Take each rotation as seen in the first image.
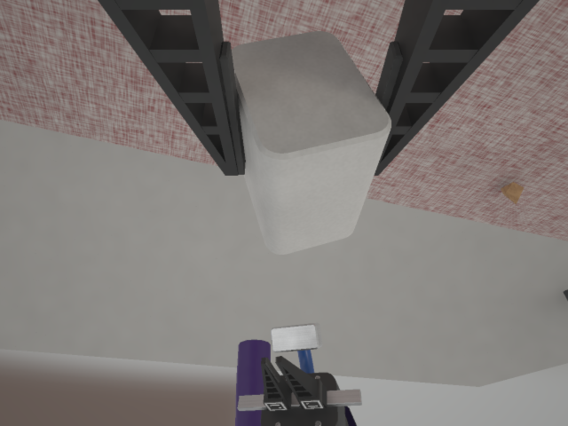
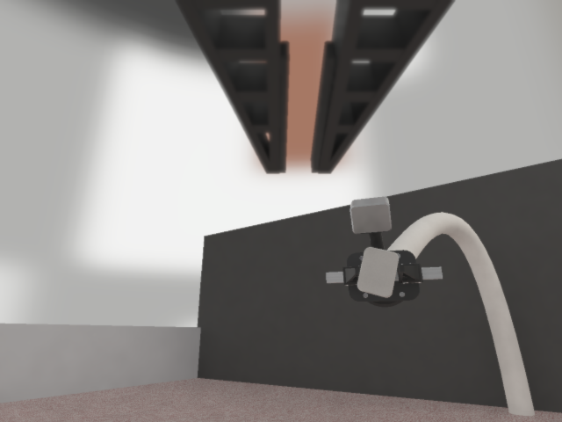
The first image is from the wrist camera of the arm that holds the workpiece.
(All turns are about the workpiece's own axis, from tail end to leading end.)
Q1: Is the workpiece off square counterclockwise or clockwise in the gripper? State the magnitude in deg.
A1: counterclockwise, 16.7°
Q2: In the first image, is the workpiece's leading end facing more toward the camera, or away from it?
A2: away
